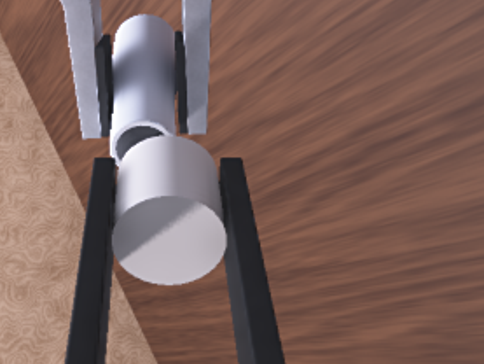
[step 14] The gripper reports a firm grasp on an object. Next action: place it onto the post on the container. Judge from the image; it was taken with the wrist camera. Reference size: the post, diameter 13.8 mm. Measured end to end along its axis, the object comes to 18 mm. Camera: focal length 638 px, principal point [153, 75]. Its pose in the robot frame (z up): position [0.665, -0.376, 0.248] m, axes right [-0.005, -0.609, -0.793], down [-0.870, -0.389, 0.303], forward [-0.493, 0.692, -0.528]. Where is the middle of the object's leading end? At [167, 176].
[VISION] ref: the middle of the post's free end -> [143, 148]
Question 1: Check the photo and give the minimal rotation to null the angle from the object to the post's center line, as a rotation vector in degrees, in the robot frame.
[0, 0, -1]

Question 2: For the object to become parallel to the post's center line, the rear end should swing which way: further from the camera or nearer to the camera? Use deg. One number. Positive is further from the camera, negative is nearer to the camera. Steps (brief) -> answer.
If it were straight, the object would be seen about 37° from end-on
It's seen about 36° from end-on
Its rear end leans 37 - 36 = 1° nearer to the camera, so its leading end points further from the camera
Final answer: 1

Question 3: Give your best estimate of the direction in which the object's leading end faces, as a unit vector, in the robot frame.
[-0.05, 0.79, -0.61]

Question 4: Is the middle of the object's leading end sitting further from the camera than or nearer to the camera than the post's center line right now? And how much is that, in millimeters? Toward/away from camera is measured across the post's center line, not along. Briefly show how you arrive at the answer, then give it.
Leading end at [167, 176], post at [143, 148]
Gap along the axis ≈ 9.0 mm
Pushed straight on, it lands at [166, 150]
Its miss has a component of 1.7 px further from the camera
Scale that way ≈ 4.04 px/mm
Offset = 1.7 / 4.04 = 0.4 mm
Final answer: further, 0.4 mm
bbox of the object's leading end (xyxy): [117, 134, 217, 216]
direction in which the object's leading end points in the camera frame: [0.01, -0.45, 0.89]
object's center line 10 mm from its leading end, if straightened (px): [168, 210]
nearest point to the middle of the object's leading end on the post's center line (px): [142, 175]
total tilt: 1°
